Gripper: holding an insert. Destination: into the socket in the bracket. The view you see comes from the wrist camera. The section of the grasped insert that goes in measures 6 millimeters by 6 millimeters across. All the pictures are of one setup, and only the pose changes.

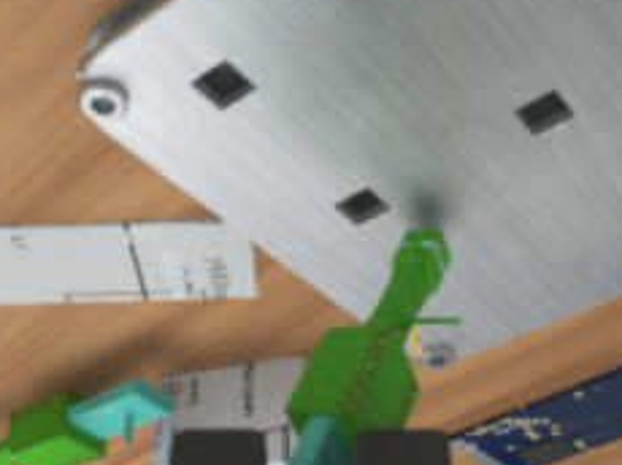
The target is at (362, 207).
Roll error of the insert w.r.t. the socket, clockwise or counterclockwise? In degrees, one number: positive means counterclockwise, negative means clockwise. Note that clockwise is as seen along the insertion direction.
-15
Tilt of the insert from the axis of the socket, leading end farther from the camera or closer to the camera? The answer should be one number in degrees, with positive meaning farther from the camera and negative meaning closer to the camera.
11

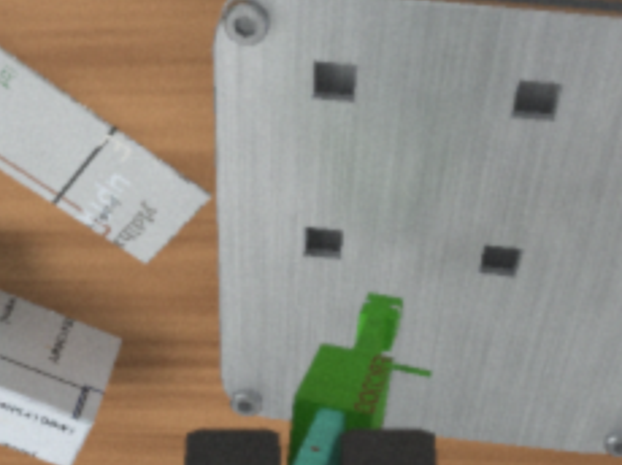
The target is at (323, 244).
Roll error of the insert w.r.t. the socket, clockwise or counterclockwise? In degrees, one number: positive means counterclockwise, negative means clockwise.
0
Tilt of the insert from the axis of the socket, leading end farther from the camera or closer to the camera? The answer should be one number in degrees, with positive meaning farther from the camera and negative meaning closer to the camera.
16

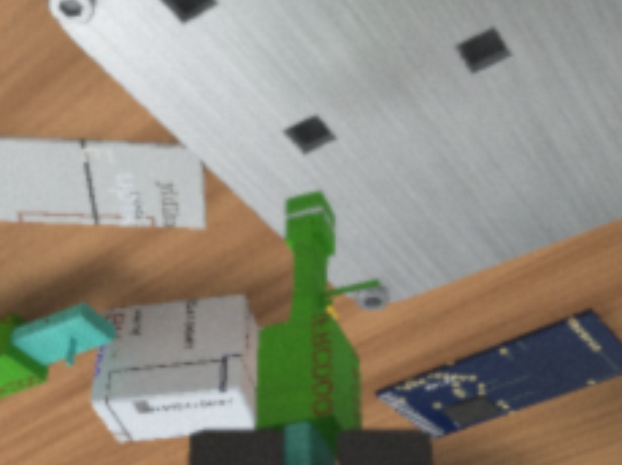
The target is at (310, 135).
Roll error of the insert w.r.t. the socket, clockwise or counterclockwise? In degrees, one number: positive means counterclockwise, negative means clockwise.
-13
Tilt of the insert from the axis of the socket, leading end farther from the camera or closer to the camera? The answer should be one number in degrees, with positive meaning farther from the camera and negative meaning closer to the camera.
0

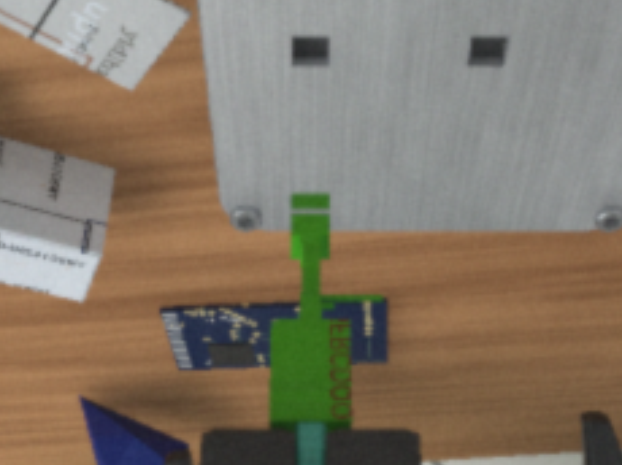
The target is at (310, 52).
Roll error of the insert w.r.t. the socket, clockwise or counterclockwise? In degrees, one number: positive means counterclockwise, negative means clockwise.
0
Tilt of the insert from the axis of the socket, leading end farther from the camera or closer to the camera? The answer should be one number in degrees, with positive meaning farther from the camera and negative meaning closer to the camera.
0

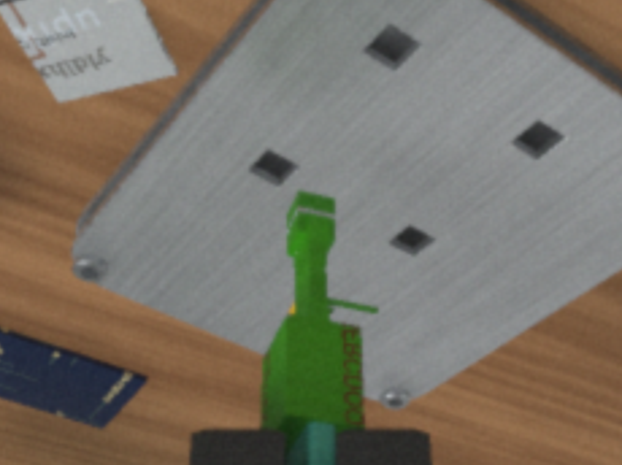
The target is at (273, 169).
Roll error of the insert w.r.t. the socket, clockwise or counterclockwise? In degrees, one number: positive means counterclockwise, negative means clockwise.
18
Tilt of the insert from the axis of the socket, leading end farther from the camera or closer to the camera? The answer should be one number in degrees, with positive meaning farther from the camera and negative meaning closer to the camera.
-1

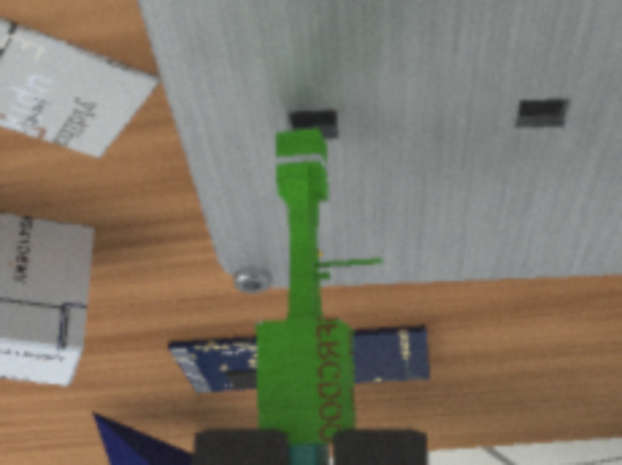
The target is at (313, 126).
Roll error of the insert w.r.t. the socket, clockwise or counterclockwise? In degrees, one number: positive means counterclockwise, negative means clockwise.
8
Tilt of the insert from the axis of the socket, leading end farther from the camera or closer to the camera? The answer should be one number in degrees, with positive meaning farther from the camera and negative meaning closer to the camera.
-17

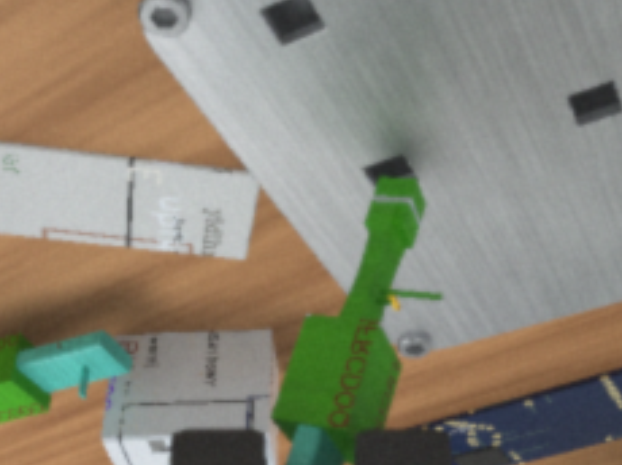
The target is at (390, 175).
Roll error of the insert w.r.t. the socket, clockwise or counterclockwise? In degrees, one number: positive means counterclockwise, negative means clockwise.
-8
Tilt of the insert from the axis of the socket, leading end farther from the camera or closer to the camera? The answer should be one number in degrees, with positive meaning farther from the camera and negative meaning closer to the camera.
-7

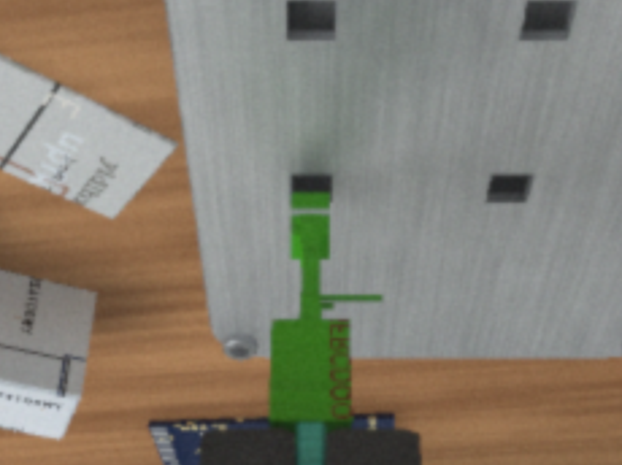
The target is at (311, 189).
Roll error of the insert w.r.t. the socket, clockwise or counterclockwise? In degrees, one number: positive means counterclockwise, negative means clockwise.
0
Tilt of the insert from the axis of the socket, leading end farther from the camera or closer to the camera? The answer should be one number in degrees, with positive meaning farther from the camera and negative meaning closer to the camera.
0
